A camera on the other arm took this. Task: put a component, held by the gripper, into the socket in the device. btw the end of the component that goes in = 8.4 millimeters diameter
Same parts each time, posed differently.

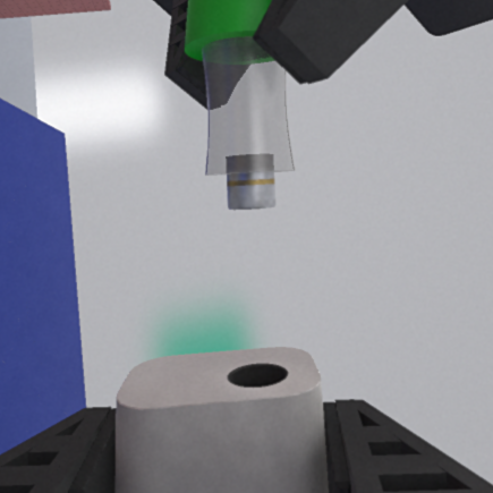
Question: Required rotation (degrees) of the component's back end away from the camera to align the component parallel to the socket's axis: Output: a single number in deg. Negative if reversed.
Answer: 0
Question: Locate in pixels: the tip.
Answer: x=252, y=208
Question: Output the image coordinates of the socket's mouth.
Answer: x=257, y=374
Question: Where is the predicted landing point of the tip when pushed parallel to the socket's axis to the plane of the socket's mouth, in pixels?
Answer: x=259, y=374

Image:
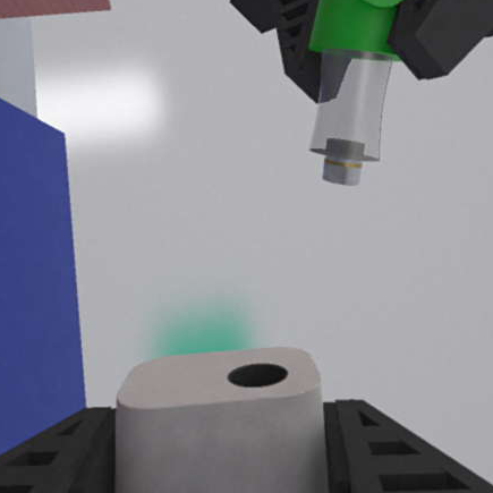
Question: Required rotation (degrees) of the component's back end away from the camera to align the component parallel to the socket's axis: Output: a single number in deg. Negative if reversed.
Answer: 10
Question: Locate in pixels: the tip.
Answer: x=340, y=181
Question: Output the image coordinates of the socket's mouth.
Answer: x=257, y=374
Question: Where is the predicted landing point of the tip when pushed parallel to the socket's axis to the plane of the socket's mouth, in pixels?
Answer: x=351, y=326
